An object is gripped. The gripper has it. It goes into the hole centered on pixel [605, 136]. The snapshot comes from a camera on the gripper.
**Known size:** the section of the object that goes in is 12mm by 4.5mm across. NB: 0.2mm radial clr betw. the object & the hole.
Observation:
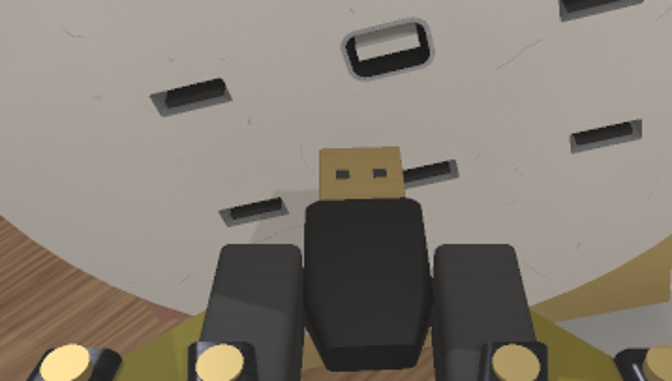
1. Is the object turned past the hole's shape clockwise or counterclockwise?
clockwise
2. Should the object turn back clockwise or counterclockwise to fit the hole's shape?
counterclockwise
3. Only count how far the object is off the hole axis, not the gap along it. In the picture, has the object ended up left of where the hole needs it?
Yes
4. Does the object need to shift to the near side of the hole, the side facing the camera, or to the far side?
far
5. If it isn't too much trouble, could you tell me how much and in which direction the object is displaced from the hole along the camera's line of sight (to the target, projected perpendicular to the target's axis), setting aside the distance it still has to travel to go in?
20.9 mm toward the camera
